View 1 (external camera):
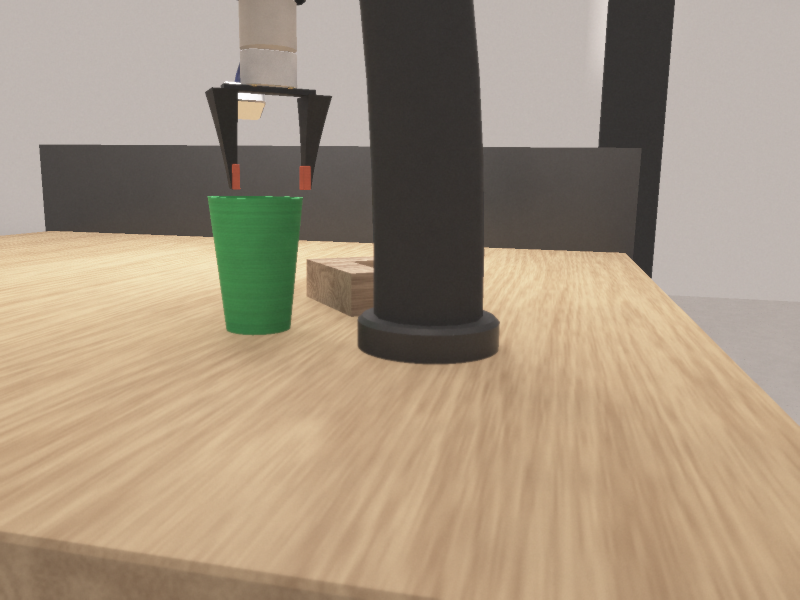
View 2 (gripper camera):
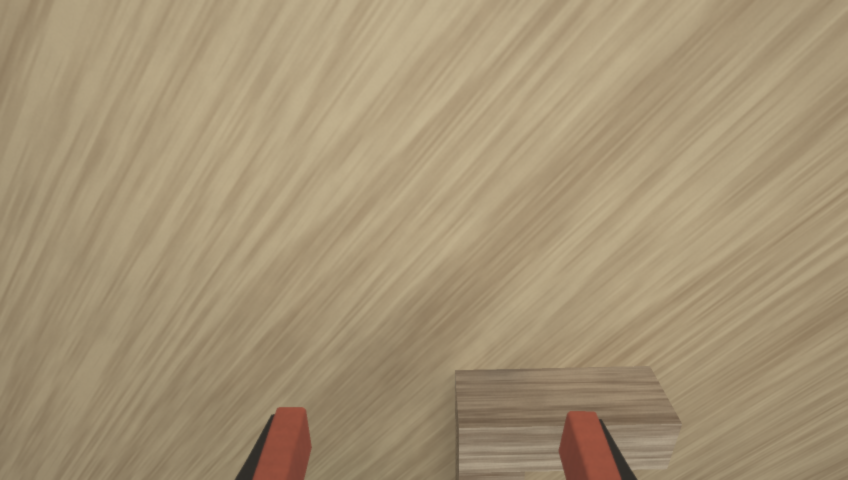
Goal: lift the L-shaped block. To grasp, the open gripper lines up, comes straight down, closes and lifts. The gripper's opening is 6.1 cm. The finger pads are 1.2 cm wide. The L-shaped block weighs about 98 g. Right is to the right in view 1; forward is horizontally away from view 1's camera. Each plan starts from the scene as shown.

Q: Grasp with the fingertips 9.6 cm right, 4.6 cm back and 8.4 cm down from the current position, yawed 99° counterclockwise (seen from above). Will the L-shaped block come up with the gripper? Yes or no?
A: Yes

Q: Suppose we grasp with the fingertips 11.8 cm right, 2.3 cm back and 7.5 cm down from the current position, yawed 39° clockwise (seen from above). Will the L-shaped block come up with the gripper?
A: No.

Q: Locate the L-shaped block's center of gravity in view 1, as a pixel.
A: [356, 281]
